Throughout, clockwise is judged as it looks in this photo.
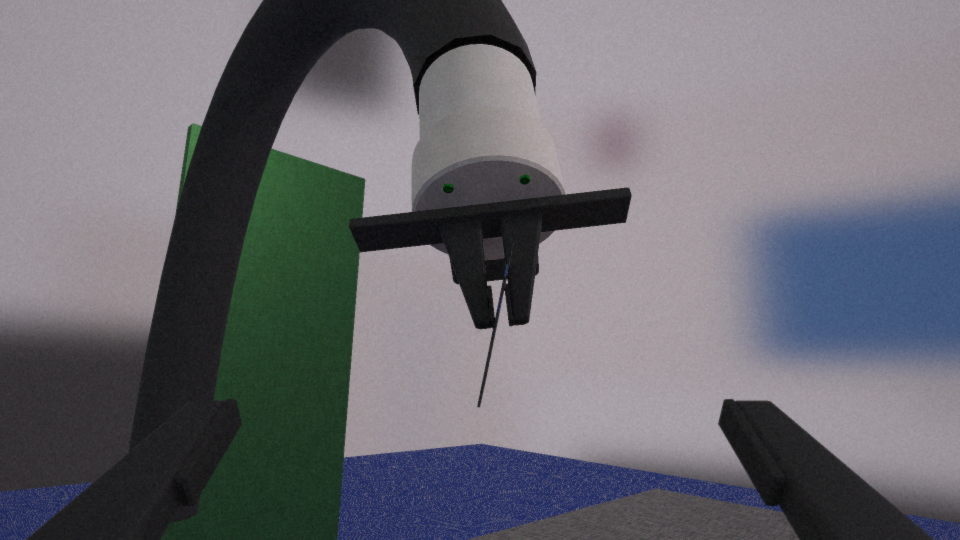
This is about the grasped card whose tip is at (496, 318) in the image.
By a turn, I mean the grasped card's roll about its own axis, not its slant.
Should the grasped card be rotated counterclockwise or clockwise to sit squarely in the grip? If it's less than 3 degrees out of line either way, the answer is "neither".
Counterclockwise
